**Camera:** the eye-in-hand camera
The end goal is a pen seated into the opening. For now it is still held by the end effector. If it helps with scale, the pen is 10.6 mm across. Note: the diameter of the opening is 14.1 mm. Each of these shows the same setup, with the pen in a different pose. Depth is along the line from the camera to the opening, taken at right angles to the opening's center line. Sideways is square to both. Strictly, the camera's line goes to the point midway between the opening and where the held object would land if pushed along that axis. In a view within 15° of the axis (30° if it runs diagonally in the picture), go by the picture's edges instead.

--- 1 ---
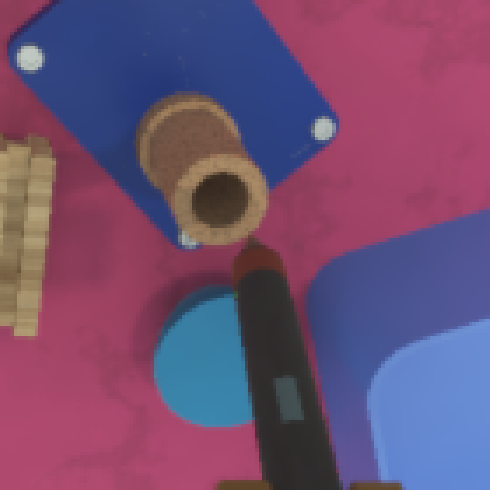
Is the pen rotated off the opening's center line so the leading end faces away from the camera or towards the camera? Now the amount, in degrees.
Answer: away, 6°
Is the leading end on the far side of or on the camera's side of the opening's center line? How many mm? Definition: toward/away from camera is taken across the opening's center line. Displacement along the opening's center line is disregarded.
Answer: camera's side, 2.7 mm
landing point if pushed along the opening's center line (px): [222, 189]
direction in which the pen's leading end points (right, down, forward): [-0.07, -0.44, 0.89]

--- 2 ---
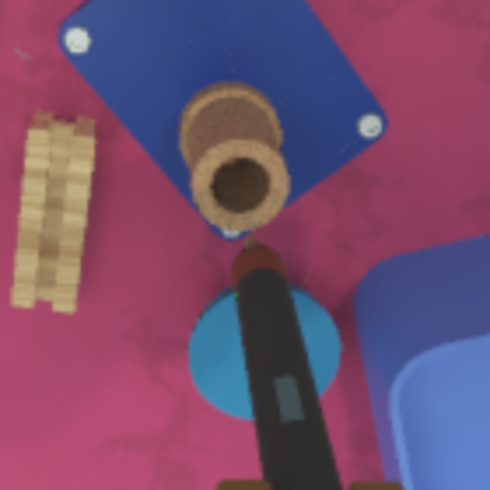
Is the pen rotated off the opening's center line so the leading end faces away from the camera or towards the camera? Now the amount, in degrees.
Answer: 0°
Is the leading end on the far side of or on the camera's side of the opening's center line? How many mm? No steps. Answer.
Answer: 0.0 mm
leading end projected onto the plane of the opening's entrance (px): [240, 186]
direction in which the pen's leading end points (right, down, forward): [-0.07, -0.44, 0.89]

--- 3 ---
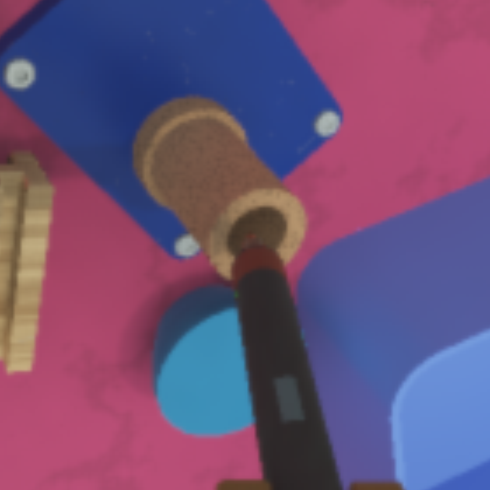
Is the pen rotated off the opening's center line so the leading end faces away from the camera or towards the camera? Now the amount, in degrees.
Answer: away, 19°
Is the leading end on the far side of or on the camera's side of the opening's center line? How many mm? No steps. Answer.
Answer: camera's side, 2.7 mm
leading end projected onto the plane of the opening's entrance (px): [248, 232]
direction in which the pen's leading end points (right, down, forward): [-0.07, -0.44, 0.89]

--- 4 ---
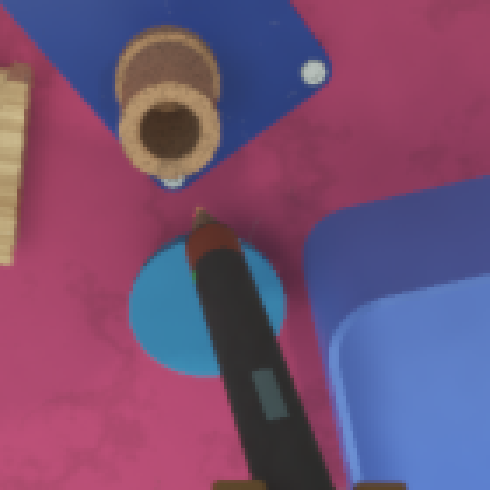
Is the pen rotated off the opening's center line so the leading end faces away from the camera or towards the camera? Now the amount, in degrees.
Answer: towards, 3°
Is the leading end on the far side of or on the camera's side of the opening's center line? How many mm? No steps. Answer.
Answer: far side, 6.5 mm
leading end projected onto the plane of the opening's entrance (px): [194, 157]
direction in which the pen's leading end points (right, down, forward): [-0.18, -0.50, 0.84]

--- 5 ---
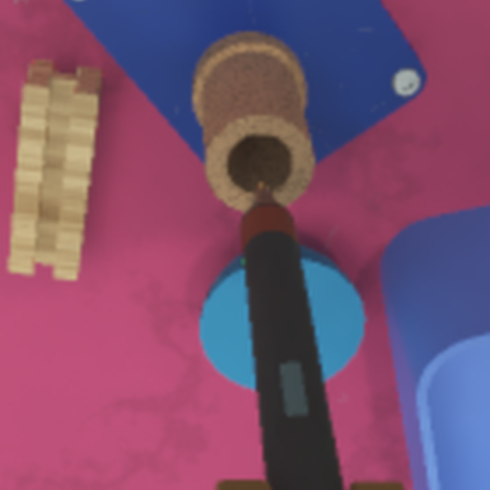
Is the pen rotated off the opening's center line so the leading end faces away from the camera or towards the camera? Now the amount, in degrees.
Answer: 0°
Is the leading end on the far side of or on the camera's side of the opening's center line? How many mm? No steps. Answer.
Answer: far side, 1.1 mm
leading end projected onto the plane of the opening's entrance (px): [259, 171]
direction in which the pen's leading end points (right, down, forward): [-0.05, -0.56, 0.83]
